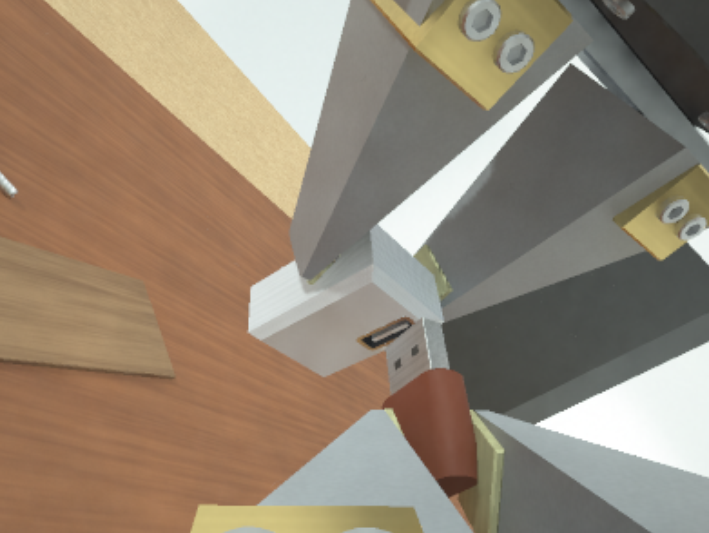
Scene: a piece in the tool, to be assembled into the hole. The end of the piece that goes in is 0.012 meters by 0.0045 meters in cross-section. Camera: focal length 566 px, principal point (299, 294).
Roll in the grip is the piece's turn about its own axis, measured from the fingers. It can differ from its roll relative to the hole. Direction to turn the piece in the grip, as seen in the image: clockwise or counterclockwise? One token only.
counterclockwise
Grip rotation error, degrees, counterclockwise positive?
-28°
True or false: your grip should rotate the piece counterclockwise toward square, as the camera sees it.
True
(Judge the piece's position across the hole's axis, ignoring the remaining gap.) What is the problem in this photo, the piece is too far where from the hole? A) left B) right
B
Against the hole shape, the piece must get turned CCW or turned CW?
CW
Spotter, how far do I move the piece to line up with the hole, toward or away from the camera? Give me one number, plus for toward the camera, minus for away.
-16.3 mm
